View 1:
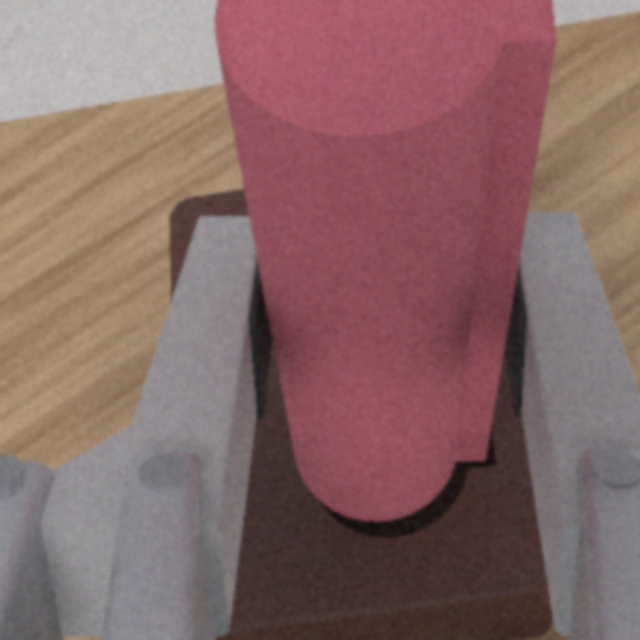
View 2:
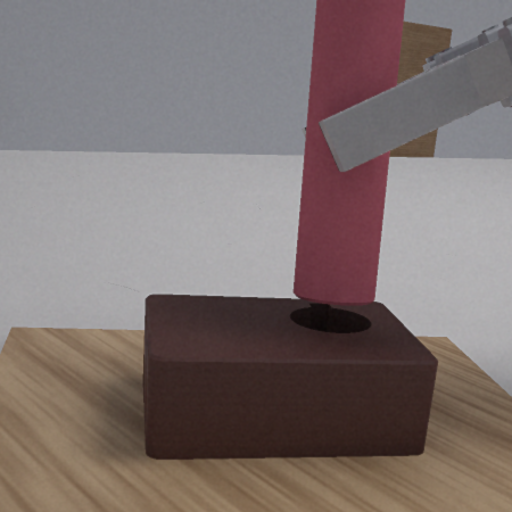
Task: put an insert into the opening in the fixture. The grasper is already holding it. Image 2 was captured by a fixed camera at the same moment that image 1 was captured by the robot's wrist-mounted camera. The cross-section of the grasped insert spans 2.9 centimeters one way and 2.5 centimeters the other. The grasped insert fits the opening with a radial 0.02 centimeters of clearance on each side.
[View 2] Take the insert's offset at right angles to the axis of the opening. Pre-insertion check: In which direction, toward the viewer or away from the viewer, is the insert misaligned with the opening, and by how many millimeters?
Toward the viewer, 1.0 mm

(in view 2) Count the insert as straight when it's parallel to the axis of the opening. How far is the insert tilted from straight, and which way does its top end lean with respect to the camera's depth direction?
7 degrees, top end away from the camera

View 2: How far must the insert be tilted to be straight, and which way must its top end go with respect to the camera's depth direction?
7 degrees, top end toward the camera

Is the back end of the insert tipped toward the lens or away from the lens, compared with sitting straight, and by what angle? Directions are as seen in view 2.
Away from the lens, 7°
